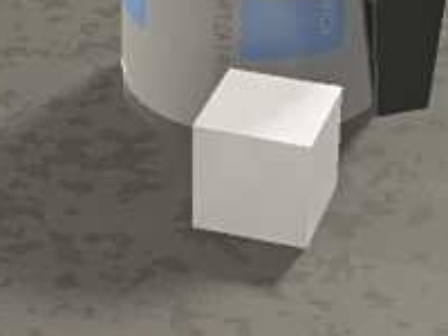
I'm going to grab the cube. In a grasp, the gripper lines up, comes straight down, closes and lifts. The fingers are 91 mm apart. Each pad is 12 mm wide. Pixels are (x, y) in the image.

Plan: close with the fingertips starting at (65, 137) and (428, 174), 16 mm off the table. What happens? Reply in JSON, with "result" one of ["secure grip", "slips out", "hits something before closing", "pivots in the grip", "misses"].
{"result": "secure grip"}
